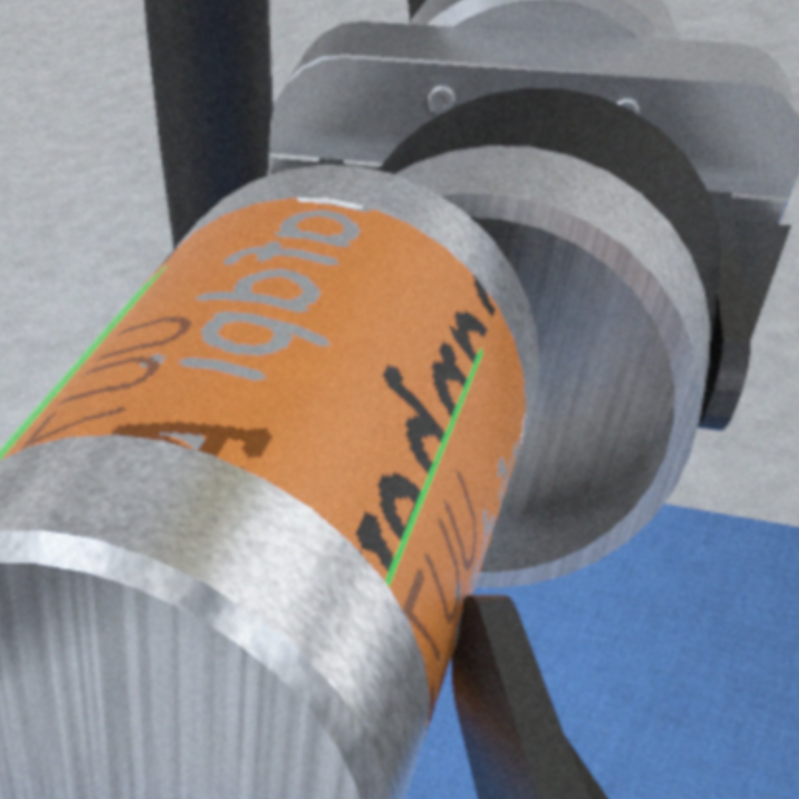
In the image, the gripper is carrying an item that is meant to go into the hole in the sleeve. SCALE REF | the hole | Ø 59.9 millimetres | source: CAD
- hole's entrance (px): (462, 413)
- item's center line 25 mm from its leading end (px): (291, 445)
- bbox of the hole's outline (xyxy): [278, 217, 673, 571]
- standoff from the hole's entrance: 3.1 mm
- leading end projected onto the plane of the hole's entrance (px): (346, 349)
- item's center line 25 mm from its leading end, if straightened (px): (289, 440)
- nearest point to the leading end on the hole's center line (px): (457, 423)
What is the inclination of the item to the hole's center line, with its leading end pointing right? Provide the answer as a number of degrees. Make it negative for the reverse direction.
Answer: -1.3
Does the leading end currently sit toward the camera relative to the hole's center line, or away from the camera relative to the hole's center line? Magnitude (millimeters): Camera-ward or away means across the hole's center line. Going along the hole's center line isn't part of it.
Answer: 1.1 mm toward
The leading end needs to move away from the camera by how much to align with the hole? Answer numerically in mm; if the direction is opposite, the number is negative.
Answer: 1.1
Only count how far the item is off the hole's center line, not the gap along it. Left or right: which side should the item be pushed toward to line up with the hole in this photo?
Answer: right
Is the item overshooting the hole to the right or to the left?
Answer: left
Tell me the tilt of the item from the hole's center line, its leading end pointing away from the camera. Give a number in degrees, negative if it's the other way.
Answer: -1.3
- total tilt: 1.8 deg
